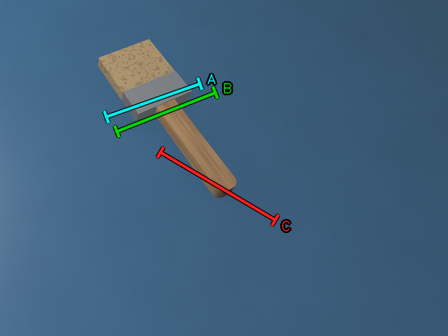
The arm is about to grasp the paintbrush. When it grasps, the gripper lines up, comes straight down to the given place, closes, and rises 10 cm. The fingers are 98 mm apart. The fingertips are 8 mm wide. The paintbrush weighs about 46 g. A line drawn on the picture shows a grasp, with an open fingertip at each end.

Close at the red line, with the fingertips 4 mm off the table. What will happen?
It slips out as the fingers close.
